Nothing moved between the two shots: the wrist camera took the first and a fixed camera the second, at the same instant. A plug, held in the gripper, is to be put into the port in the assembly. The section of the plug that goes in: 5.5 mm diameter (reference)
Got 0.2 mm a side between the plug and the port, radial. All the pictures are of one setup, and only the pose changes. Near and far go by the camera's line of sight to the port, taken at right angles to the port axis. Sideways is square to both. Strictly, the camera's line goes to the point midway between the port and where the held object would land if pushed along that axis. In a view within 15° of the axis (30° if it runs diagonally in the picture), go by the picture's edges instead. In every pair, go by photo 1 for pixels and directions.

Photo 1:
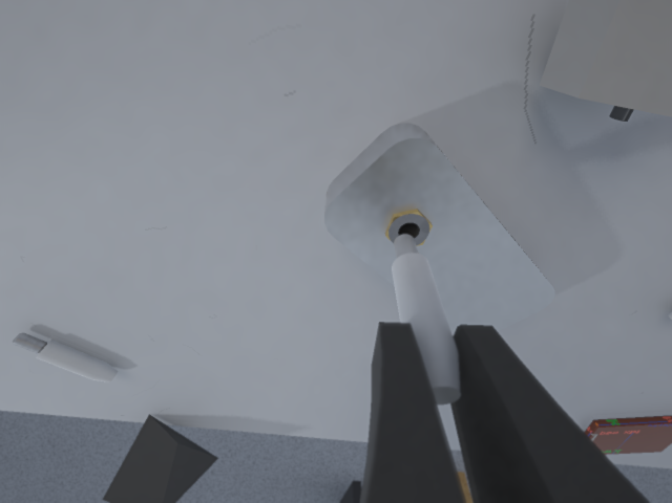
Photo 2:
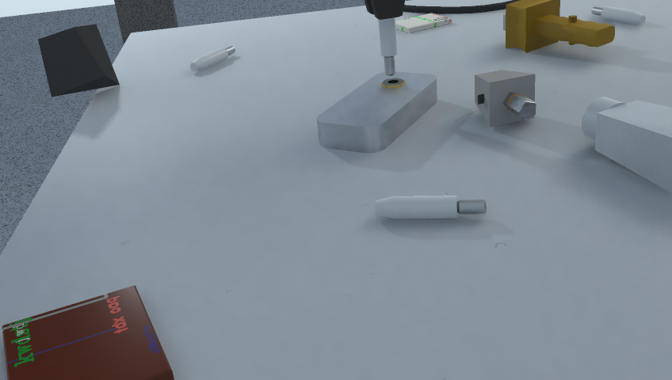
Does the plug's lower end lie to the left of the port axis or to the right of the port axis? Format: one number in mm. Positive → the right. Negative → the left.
-2.0
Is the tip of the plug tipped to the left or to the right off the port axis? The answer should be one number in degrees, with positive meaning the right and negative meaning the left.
1
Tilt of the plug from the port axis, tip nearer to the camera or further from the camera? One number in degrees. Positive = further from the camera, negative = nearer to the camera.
1
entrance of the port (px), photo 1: x=408, y=231
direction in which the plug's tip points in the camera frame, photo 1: [0.04, -0.60, 0.80]

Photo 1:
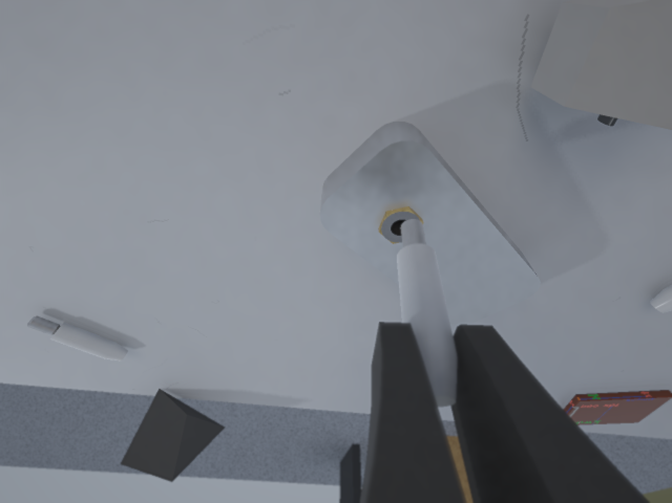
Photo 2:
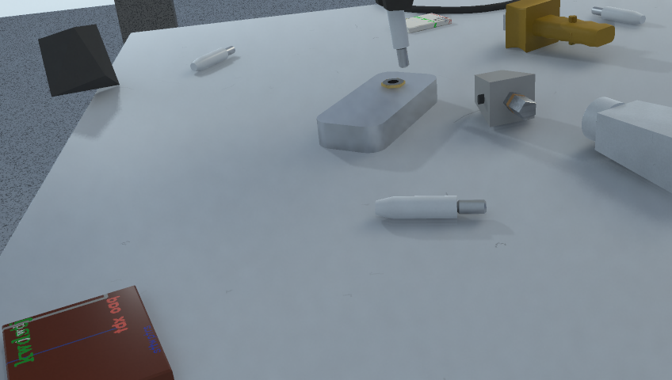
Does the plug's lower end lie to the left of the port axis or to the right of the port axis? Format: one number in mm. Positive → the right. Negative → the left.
2.8
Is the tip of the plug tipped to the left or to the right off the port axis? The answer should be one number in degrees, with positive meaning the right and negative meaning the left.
5
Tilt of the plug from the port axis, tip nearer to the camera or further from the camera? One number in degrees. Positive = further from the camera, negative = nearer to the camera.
-4
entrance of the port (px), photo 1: x=400, y=227
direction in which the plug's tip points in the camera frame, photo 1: [0.07, -0.73, 0.68]
